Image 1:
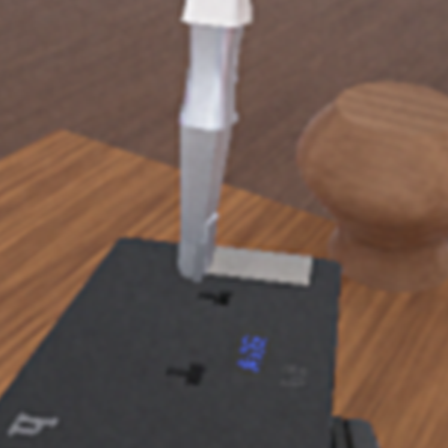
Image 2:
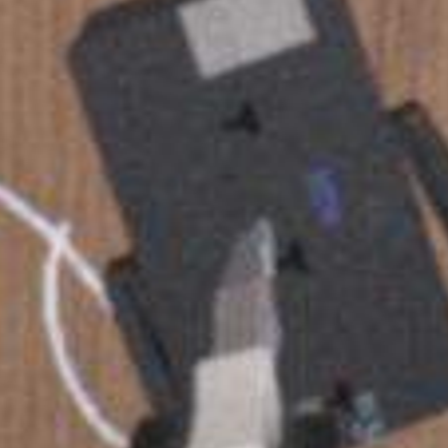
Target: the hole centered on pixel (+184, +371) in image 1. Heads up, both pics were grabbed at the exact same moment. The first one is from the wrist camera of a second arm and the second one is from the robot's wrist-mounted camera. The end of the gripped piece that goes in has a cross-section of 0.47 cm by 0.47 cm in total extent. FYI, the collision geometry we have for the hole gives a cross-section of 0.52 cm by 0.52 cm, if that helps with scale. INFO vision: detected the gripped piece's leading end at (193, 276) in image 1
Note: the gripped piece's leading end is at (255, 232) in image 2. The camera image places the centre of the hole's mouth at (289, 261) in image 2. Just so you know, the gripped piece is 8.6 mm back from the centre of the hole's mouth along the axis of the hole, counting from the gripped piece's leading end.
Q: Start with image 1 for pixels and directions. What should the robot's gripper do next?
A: Roll the gripped piece 7 deg anticlockwise, as seen from its tail end. Shift the gripped piece 10.3 mm toward the viewer. Then guide it straight in.
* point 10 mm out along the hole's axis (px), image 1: (189, 299)
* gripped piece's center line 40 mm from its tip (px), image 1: (217, 15)
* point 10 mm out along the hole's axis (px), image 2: (287, 298)
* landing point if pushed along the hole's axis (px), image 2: (258, 204)
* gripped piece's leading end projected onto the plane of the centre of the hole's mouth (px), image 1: (188, 334)
